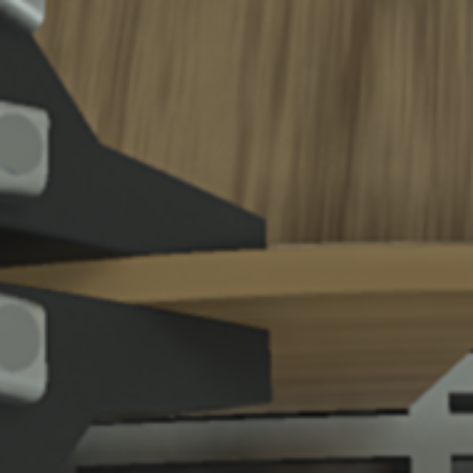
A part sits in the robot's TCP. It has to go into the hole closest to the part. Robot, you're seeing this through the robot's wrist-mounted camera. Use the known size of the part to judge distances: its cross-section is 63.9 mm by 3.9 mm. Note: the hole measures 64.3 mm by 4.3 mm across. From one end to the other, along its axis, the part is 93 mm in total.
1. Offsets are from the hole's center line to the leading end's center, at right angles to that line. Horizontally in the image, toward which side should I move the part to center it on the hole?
The right.
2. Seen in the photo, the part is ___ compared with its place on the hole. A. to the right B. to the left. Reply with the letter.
B
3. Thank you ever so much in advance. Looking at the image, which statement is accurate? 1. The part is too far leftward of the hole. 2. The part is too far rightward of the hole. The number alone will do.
1
